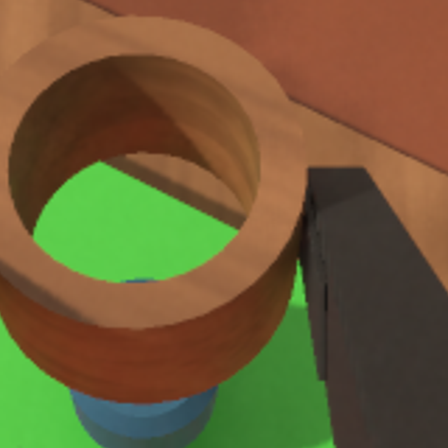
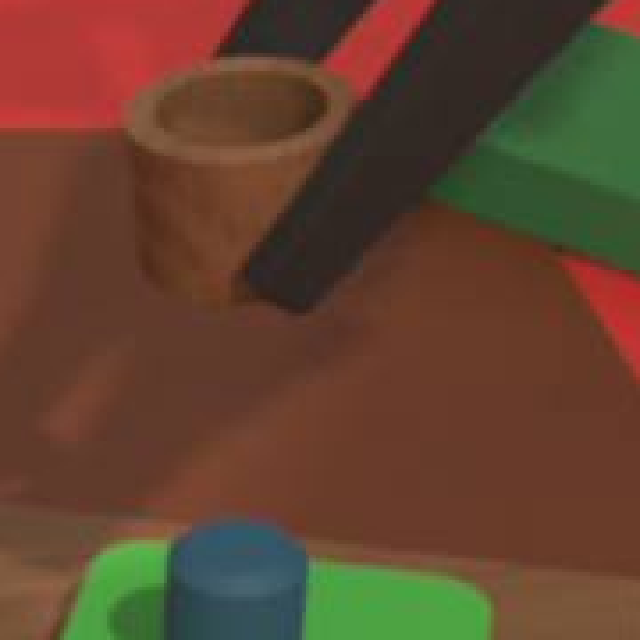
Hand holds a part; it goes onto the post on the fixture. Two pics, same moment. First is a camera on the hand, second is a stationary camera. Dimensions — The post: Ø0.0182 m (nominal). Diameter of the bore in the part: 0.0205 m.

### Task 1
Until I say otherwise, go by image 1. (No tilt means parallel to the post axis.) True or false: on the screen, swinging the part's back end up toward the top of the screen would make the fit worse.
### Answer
True

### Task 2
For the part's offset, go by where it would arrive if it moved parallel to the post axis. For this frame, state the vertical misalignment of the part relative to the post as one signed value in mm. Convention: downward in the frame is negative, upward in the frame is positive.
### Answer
+1 mm

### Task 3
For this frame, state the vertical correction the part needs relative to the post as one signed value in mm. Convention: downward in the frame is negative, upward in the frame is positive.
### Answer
-1 mm

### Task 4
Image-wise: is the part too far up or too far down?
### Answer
Too far up

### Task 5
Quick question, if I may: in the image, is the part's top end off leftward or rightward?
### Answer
It is off 2° leftward.
